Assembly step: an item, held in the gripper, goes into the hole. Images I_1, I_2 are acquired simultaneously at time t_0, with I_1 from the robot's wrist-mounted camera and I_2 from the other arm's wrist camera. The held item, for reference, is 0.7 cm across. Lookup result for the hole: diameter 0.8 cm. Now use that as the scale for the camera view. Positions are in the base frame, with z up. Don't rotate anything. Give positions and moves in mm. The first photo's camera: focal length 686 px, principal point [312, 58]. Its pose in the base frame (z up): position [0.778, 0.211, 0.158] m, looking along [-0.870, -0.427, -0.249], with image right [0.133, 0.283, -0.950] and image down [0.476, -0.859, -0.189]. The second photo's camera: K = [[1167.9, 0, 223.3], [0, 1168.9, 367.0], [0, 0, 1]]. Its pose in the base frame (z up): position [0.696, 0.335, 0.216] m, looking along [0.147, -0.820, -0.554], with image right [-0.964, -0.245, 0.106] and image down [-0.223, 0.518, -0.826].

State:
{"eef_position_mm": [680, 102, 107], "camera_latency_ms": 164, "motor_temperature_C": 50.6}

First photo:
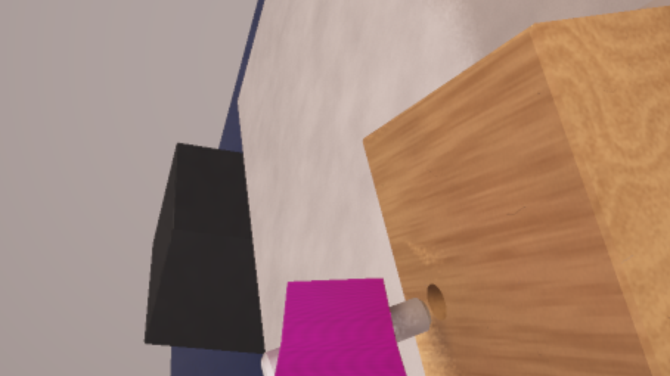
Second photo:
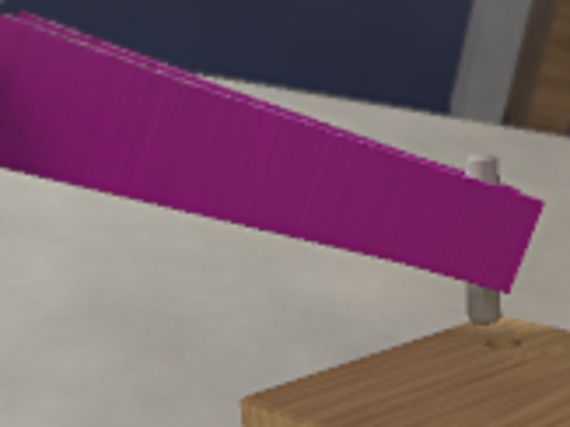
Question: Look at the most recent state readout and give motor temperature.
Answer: 50.6 C
